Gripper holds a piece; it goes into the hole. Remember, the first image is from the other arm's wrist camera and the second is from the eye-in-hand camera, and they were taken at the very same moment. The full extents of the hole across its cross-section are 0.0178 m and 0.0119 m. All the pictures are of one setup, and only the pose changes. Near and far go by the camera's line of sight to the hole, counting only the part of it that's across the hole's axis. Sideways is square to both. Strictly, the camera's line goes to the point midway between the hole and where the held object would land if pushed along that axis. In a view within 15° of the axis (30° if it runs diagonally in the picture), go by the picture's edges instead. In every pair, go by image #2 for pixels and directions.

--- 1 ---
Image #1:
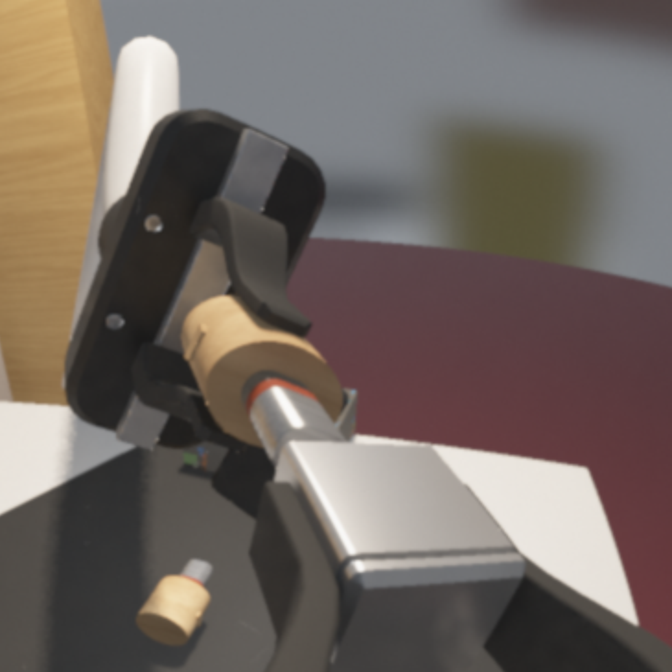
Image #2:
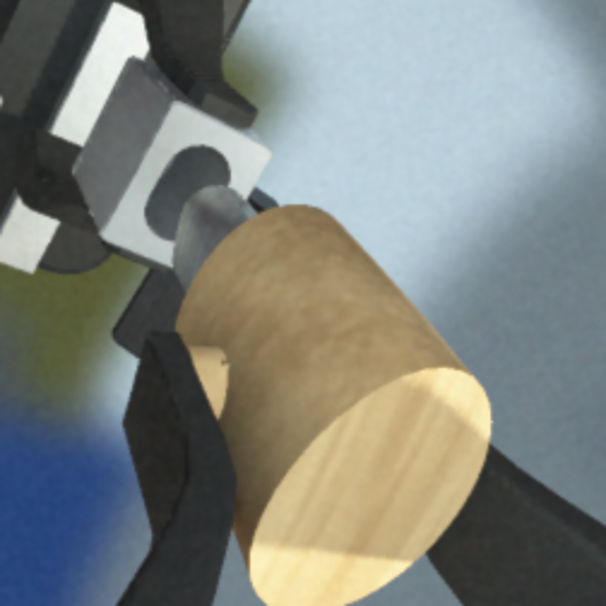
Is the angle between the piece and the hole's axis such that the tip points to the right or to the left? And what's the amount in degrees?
left, 1°

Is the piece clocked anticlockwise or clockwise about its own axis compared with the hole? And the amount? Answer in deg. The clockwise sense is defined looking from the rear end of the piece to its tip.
anticlockwise, 19°

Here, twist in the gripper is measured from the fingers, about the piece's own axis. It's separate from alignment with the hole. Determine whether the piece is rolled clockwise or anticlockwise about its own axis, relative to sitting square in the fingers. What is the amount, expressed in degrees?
0°

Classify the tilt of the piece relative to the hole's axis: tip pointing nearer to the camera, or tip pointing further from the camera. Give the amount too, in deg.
0°

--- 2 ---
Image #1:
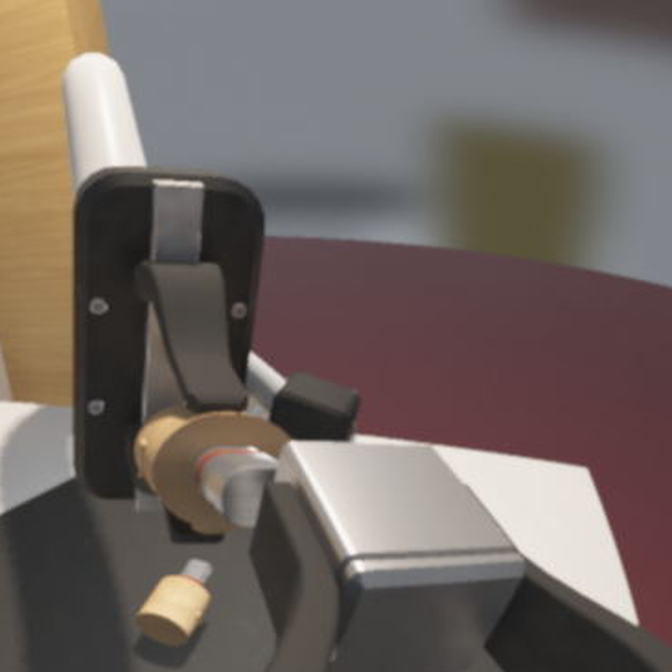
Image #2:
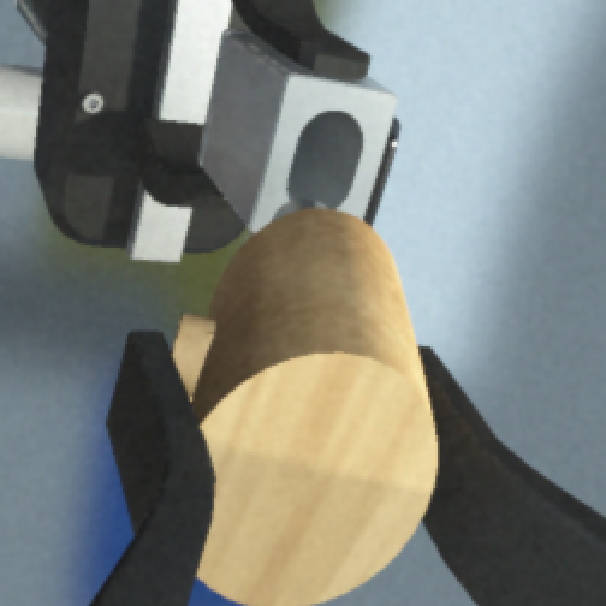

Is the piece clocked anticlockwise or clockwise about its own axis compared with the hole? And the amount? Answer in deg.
0°

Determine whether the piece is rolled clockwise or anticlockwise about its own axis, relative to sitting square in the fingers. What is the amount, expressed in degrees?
0°

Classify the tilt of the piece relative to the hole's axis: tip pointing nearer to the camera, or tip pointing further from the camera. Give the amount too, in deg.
further, 19°

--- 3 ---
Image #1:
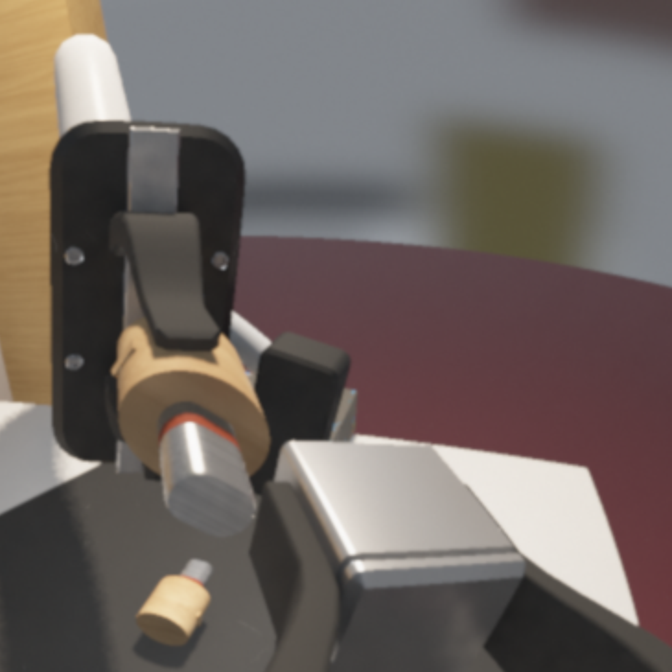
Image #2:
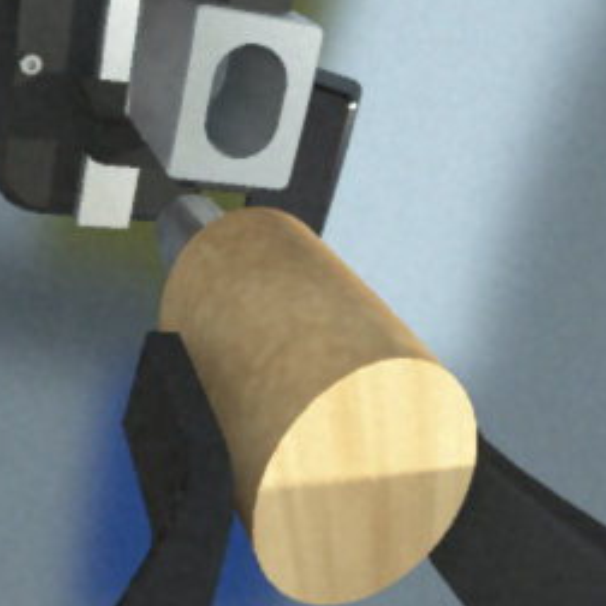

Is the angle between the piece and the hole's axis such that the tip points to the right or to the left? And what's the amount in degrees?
left, 4°

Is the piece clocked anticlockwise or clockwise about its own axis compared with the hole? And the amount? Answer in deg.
anticlockwise, 29°

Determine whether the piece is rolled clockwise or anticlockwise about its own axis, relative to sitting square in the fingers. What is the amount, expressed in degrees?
anticlockwise, 29°

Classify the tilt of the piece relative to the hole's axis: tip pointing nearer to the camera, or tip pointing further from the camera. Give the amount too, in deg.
further, 1°

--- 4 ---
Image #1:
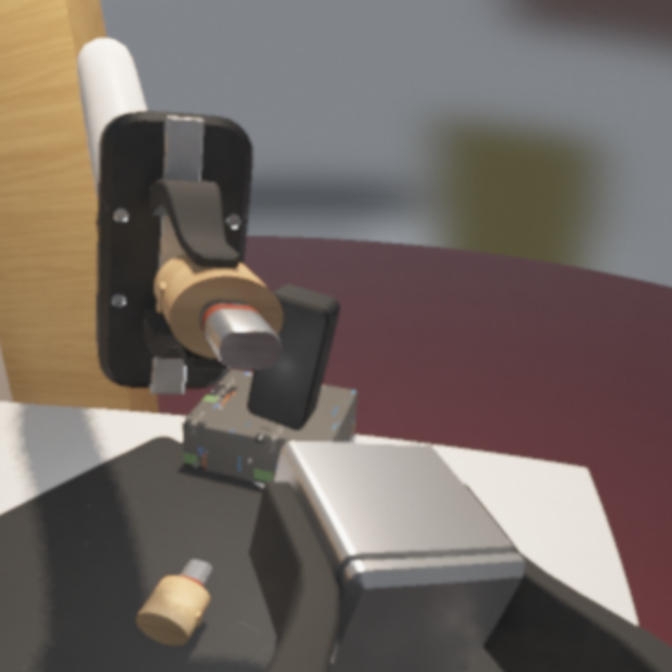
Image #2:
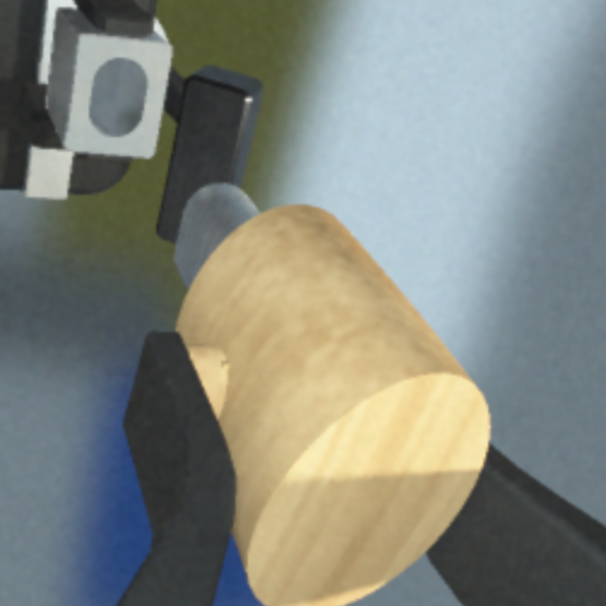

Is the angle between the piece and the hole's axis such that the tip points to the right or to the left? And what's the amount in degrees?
0°

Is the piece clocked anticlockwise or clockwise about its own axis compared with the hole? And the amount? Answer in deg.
0°

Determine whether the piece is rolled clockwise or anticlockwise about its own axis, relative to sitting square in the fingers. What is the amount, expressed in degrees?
0°

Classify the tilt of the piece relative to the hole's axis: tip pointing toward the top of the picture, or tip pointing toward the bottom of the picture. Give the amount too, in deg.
0°
